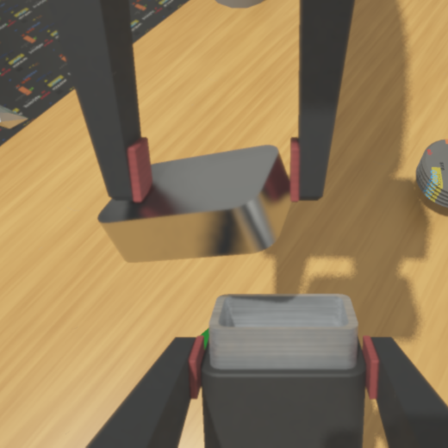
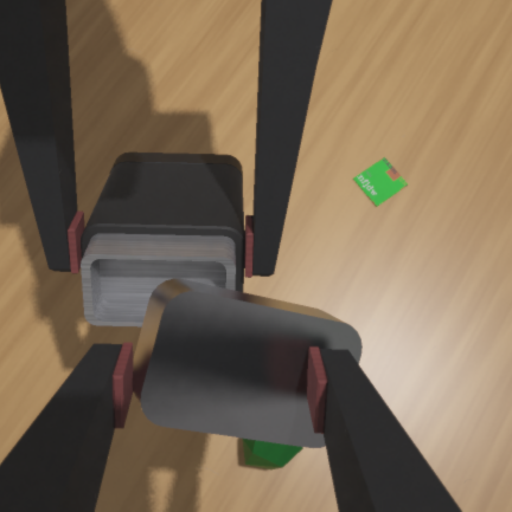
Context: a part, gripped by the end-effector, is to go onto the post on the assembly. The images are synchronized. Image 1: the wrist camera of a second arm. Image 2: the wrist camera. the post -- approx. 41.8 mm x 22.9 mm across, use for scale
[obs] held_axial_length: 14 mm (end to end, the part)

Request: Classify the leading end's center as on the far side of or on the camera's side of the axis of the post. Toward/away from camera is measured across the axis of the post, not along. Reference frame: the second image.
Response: camera's side
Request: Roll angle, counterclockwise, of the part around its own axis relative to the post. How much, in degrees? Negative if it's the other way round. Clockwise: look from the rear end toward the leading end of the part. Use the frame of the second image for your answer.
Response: -17
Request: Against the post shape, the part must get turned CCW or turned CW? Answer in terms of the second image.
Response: CCW
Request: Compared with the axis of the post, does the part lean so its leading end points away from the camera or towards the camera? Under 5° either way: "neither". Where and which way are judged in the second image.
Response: away
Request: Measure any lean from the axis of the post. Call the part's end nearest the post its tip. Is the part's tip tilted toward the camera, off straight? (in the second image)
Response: No.
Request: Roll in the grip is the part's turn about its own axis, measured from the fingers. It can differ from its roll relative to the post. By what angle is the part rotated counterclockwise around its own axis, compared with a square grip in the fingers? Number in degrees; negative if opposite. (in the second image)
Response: -14
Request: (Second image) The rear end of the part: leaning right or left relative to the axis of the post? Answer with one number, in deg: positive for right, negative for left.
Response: 16
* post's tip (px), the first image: (283, 310)
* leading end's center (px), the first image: (208, 224)
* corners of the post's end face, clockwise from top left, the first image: (218, 293), (348, 293), (360, 329), (206, 329)
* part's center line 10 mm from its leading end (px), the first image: (194, 195)
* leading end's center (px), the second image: (236, 352)
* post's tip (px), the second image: (158, 292)
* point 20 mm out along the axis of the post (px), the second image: (150, 336)
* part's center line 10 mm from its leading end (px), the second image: (250, 366)
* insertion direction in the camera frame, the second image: [0.01, -0.39, 0.92]
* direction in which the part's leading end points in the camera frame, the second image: [-0.29, -0.05, 0.95]
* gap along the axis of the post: 0.0267 m
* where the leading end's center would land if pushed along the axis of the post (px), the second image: (235, 291)
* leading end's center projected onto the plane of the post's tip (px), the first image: (212, 311)
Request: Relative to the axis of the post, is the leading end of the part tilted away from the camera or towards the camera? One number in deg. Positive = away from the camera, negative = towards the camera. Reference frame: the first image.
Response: 19
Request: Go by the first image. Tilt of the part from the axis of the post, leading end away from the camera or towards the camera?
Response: away
